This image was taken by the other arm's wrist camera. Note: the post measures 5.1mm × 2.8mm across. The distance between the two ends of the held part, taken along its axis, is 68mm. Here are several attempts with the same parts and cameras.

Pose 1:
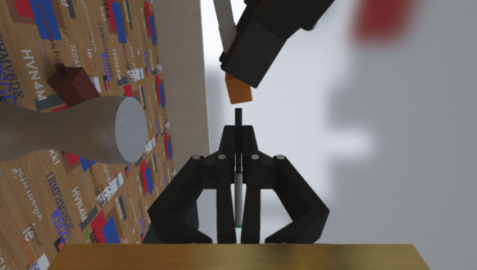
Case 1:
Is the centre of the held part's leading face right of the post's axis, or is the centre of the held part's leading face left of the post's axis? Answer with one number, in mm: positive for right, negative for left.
+2.0

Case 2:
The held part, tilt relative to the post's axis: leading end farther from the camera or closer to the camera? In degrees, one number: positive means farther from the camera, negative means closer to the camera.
+8.5

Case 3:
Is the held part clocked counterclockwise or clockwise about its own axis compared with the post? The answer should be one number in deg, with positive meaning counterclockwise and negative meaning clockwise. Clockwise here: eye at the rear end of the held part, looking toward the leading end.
+0.4

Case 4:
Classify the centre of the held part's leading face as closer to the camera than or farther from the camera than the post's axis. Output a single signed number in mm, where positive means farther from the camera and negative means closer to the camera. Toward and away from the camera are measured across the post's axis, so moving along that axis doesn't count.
+0.1

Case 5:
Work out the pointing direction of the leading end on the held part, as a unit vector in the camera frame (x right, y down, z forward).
[0.18, 0.74, 0.65]

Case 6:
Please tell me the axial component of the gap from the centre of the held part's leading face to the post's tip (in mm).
7.8 mm

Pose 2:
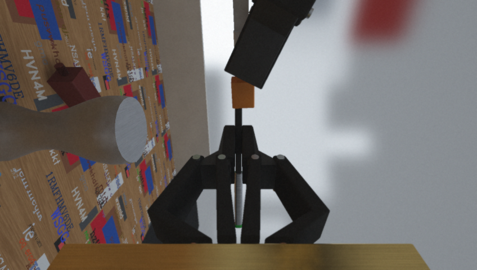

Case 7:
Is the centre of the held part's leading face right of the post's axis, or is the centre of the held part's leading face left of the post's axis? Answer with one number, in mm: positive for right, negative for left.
+3.2

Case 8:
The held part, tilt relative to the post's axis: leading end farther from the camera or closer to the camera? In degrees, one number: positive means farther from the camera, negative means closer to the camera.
+1.1

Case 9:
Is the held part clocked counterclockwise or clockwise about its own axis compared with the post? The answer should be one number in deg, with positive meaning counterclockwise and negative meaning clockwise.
0.0

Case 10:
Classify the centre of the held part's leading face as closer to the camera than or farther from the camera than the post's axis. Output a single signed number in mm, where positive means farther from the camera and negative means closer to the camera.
-0.2

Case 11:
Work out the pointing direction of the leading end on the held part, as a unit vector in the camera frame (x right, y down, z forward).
[0.03, 0.83, 0.56]

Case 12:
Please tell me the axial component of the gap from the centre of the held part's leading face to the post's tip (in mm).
3.3 mm

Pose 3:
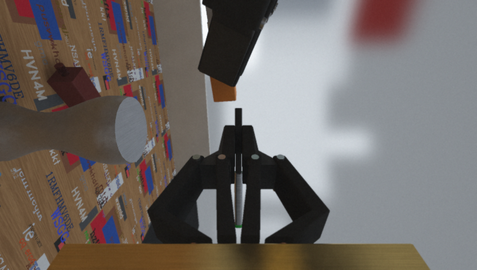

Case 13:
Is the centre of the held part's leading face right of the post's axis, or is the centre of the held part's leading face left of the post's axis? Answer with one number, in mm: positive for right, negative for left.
-8.6

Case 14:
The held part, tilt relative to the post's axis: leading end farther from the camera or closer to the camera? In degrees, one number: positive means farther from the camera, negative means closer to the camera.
+3.4

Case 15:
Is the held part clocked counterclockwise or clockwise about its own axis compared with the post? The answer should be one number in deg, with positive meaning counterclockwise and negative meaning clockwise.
-1.2

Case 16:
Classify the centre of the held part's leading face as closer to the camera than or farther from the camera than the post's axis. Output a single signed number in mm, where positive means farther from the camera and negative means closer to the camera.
-0.2

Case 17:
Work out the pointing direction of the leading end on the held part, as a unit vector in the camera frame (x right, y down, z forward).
[0.08, 0.80, 0.59]

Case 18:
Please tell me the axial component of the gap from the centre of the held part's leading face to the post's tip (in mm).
8.5 mm

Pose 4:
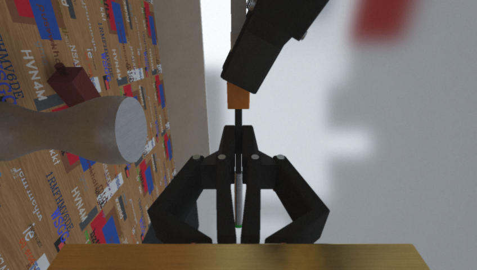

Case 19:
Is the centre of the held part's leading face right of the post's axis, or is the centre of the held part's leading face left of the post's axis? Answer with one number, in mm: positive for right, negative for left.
0.0

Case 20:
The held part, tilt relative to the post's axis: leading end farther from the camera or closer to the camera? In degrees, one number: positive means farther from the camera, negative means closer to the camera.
0.0

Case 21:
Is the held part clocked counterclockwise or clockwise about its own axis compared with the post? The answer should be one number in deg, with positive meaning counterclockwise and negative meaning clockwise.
0.0

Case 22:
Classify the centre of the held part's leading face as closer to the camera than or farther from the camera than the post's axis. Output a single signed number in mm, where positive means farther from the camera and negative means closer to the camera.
0.0

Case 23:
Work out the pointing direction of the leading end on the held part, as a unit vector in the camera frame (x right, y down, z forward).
[0.00, 0.84, 0.54]

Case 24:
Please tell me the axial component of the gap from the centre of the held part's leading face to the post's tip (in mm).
2.5 mm

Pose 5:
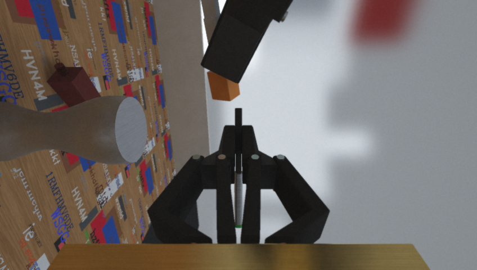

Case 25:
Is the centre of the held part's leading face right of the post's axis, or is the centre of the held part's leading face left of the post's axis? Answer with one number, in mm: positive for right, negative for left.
-8.0

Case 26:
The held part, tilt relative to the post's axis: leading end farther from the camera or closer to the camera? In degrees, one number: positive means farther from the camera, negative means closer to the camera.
-2.3

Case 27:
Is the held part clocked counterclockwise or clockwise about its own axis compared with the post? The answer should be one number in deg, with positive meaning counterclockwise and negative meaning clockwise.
-31.6

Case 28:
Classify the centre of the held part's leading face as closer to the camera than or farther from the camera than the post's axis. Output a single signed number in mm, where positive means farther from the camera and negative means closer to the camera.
-4.0

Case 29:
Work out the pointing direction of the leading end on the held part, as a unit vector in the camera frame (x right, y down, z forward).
[0.13, 0.85, 0.50]

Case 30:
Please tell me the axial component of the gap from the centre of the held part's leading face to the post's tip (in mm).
10.4 mm

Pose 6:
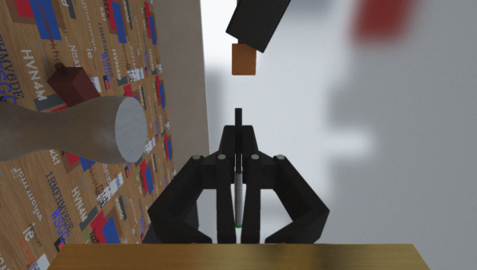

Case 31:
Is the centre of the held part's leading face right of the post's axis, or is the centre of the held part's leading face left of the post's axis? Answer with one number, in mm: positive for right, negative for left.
+3.2

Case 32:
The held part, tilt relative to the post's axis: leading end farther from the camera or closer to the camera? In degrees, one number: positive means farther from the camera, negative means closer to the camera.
-8.5

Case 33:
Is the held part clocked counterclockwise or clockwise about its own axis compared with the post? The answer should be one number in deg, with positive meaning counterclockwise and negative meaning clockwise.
0.0

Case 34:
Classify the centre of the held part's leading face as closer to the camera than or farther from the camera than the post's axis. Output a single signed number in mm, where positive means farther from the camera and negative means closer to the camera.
+0.1

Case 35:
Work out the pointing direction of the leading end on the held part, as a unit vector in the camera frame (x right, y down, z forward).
[-0.01, 0.91, 0.41]

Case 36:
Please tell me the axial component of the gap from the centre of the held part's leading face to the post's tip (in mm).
24.1 mm

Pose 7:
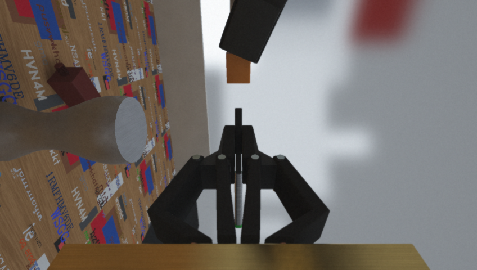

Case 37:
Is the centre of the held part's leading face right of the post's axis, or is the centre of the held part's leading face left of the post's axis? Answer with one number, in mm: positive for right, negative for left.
0.0

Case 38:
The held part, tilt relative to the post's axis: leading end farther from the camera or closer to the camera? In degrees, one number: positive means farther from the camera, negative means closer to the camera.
+0.1

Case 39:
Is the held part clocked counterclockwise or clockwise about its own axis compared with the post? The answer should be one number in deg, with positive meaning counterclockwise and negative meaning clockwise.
0.0

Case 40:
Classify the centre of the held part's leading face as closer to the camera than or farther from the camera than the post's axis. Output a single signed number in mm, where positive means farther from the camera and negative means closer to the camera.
-0.1

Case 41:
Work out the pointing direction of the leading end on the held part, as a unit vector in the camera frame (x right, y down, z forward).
[0.00, 0.84, 0.54]

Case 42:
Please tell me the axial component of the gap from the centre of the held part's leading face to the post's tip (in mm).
19.9 mm

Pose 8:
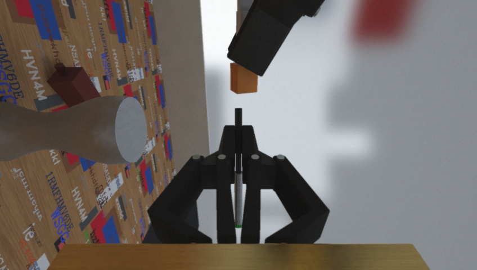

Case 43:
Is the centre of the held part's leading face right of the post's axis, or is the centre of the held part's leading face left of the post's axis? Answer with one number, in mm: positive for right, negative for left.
+3.3

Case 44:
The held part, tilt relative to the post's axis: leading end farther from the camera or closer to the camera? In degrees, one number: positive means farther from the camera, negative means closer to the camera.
-7.9

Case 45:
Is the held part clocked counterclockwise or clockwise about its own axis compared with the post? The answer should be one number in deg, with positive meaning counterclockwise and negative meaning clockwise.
+22.7

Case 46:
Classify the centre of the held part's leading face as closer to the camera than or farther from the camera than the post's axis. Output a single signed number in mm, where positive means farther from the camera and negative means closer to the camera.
-0.1

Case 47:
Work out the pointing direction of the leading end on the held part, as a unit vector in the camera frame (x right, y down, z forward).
[-0.01, 0.91, 0.42]

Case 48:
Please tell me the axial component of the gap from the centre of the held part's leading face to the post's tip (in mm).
12.7 mm
